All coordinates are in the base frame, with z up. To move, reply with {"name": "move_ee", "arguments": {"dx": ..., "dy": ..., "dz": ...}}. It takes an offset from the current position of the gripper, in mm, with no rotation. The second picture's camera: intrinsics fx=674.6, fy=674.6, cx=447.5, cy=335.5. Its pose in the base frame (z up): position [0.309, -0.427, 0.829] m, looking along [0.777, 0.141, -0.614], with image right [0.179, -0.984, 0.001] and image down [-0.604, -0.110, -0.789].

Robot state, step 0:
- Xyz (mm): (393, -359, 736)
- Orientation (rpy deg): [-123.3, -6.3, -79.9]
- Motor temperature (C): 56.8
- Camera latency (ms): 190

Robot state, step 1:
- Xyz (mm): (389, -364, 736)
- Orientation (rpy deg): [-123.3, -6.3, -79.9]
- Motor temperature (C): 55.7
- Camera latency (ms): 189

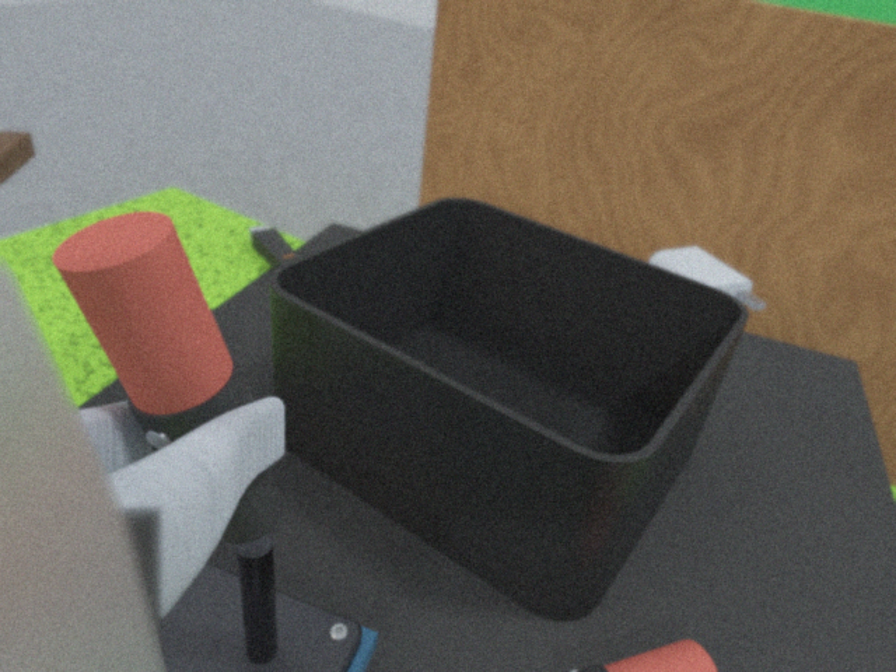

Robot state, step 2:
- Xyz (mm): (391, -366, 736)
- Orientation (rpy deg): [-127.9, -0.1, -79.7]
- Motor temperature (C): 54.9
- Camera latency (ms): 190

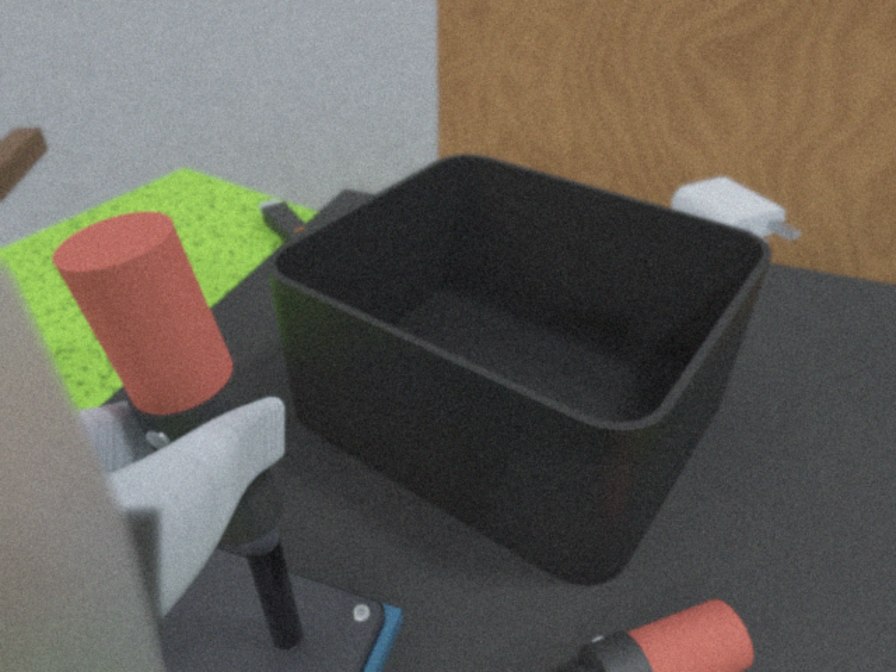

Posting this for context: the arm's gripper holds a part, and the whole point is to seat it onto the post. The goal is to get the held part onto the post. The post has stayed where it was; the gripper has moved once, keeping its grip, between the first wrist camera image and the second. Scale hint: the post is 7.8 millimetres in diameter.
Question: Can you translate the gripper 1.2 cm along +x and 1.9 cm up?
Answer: {"name": "move_ee", "arguments": {"dx": 12, "dy": 0, "dz": 19}}

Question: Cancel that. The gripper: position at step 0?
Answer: (393, -359, 736)
